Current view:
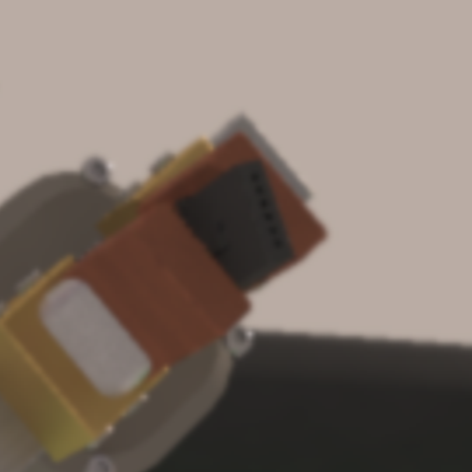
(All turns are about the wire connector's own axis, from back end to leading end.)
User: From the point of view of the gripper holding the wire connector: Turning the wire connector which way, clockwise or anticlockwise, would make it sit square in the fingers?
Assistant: clockwise
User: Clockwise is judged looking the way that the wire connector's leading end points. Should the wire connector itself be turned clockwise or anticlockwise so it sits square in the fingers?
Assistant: clockwise
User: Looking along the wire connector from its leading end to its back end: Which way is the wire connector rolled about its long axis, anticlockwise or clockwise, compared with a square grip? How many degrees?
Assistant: clockwise, 26°
